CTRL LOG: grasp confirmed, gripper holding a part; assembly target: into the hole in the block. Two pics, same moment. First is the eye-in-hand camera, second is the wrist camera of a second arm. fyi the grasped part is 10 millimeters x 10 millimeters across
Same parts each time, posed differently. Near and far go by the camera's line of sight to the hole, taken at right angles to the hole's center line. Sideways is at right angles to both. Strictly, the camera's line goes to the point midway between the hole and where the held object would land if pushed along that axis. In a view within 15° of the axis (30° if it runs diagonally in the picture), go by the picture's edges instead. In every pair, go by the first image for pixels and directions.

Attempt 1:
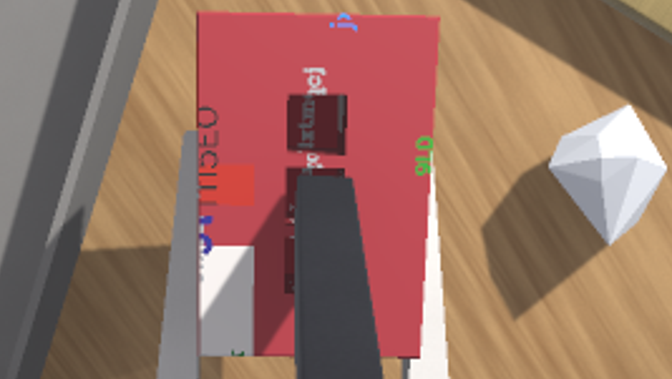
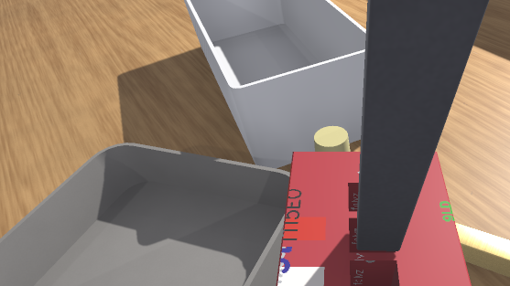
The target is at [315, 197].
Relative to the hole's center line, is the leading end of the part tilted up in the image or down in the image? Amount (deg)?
14.7 degrees up
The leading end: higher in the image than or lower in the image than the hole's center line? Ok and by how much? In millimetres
0.7 mm lower
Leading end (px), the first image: [323, 202]

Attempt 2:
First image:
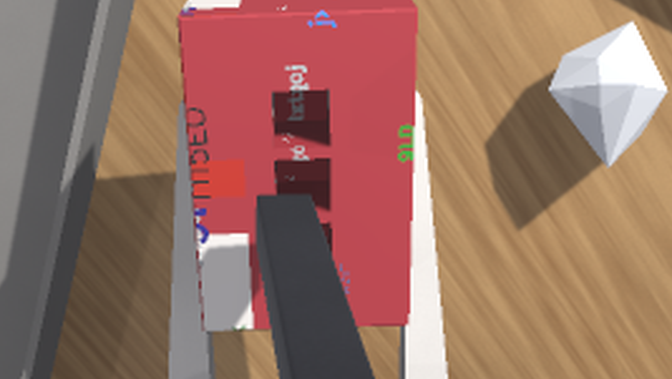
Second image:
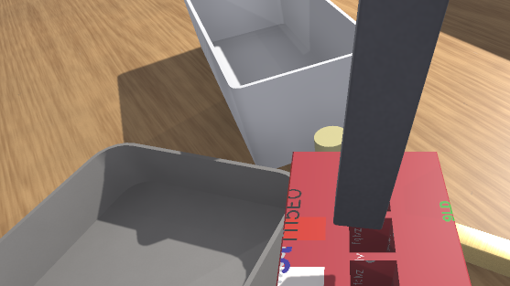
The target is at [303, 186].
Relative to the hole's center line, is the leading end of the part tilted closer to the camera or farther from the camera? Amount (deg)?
0.1 degrees farther
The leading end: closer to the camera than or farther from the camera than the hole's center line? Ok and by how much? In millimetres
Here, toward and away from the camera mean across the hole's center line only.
2.7 mm farther
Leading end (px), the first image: [283, 220]

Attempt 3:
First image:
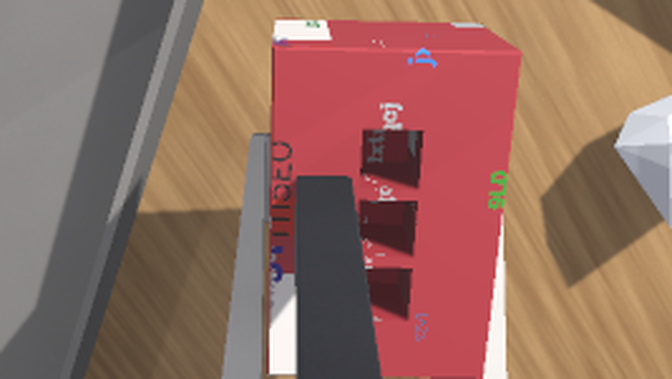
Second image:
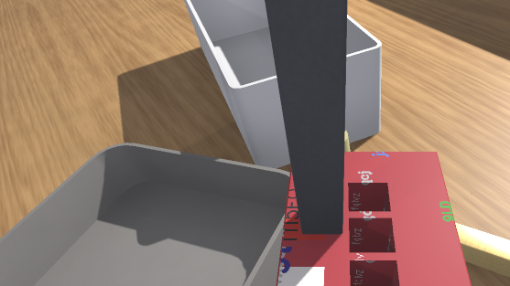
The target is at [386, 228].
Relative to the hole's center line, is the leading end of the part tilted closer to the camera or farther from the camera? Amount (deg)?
5.4 degrees closer
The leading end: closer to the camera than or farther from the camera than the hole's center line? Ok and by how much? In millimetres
7.6 mm closer
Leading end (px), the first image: [322, 202]

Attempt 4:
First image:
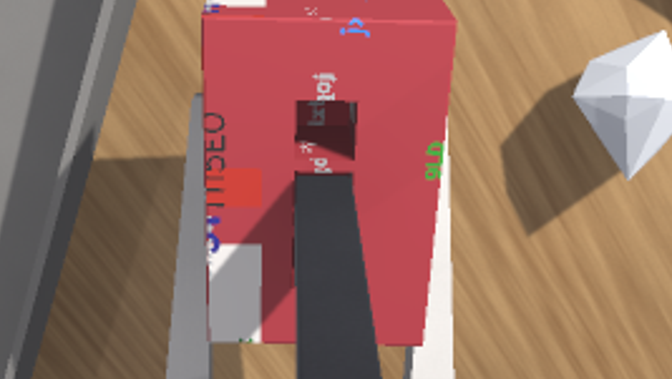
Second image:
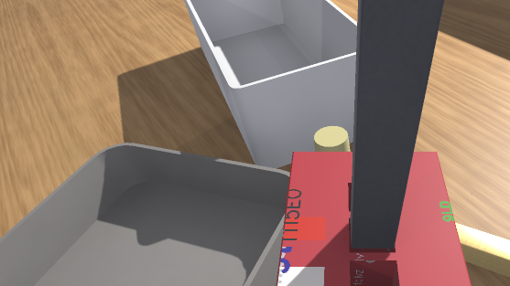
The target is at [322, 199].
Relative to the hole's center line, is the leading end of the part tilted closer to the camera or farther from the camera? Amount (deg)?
0.0 degrees
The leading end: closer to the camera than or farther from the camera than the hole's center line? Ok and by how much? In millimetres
0.0 mm
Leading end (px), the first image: [322, 202]

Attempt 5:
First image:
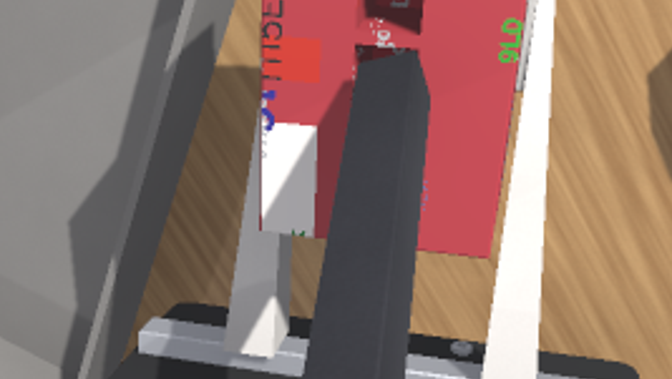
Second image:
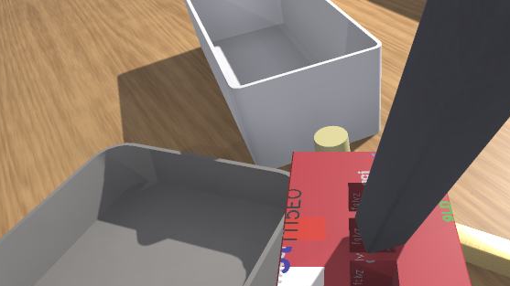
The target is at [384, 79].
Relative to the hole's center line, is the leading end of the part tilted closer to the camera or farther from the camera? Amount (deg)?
14.8 degrees closer
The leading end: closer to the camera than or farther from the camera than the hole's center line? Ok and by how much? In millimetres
0.9 mm closer
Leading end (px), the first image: [394, 82]
